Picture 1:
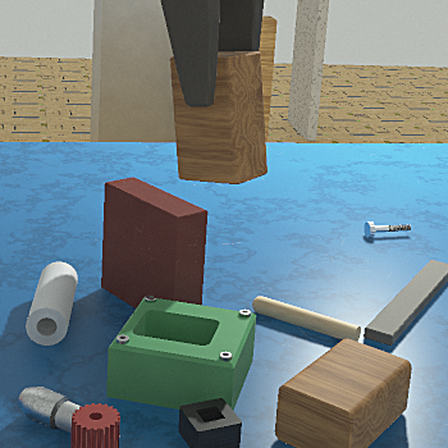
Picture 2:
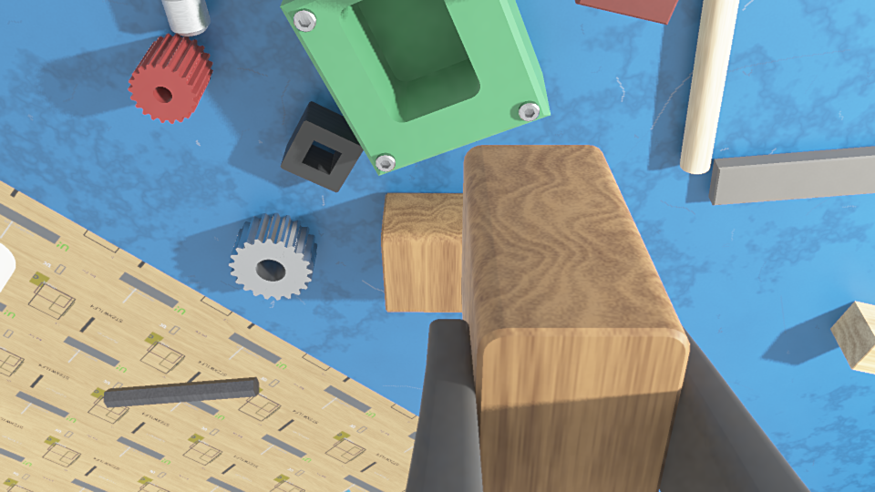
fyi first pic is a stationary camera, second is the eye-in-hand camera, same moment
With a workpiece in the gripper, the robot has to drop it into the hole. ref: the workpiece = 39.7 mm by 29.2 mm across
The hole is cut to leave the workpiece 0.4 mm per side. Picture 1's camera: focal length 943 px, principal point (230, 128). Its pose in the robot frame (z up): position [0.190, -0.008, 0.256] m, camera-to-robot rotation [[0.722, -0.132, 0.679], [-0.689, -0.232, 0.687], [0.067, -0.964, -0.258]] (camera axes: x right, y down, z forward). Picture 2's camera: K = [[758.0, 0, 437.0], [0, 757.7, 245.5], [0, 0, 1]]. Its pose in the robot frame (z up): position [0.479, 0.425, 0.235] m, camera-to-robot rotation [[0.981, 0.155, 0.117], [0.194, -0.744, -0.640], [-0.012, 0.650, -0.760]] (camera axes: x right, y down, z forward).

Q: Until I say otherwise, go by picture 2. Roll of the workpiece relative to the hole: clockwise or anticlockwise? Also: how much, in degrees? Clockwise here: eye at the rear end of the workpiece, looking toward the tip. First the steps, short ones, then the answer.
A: Across its tip, its midline runs from (466, 227) to (591, 227)
Matched to the hole, that would run from (470, 248) to (589, 205)
So it's rolled about 23° clockwise
Answer: 23° clockwise
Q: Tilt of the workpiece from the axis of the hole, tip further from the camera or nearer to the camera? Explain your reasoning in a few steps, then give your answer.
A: If it were straight, the workpiece would be seen about 40° from end-on
It's seen about 30° from end-on
Its rear end leans 40 - 30 = 10° nearer to the camera, so its tip points further from the camera
Answer: further
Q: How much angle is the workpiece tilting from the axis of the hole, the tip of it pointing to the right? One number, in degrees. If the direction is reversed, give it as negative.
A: -1
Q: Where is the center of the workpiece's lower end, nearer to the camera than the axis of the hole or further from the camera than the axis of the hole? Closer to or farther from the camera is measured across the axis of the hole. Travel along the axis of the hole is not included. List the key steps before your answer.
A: Picture 2: tip at (528, 227), hole at (411, 54)
Picture 1: tip at (223, 176), hole at (176, 327)
Let g be the gap along the axis, d the offset away from picture 2's camera, and s the offset to the right in picture 2
s ≈ 28.3 mm
In picture 2 it looks 34.3 mm out along the axis: 0.45 g + 0.89 d - 0.12 s = 34.3
In picture 1 it looks 77.5 mm out along the axis: 0.89 g - 0.26 d + 0.38 s = 77.5
Solving: g = 76.1 mm, d = 3.9 mm
Answer: further
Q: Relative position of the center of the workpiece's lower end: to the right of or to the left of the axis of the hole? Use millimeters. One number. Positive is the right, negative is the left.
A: 28.3
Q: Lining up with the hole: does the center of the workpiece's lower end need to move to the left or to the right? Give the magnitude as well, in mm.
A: 28.3 mm left
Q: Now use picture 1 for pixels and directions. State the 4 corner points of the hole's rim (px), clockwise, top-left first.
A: (147, 308), (221, 320), (208, 346), (130, 334)
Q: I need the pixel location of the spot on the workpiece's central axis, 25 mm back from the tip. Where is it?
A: (219, 129)
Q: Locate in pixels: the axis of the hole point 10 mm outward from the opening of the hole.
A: (177, 309)
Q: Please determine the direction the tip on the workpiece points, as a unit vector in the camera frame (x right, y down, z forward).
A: [0.06, 0.99, 0.15]
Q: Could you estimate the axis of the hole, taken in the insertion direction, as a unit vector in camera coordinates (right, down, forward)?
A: [-0.07, 0.96, 0.26]
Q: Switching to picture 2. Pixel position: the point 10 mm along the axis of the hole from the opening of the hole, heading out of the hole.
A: (410, 70)
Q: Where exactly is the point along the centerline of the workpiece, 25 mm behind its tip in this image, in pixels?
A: (542, 291)
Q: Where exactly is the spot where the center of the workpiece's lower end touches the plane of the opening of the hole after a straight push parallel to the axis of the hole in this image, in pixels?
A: (508, 64)
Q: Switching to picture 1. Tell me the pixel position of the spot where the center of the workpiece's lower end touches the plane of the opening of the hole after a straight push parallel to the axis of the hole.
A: (213, 310)
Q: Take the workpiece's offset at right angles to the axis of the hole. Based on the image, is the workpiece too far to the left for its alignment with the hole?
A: No
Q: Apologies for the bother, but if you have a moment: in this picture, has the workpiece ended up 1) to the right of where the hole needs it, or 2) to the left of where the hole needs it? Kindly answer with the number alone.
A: 1
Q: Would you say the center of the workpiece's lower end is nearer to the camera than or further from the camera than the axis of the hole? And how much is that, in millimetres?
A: 21.4 mm further
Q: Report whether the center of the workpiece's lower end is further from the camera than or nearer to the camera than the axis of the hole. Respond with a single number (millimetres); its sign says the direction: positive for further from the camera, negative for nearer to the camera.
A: 21.4
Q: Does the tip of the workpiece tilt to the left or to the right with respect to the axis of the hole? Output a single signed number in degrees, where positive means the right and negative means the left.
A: 7
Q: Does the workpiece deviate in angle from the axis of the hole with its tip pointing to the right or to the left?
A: right
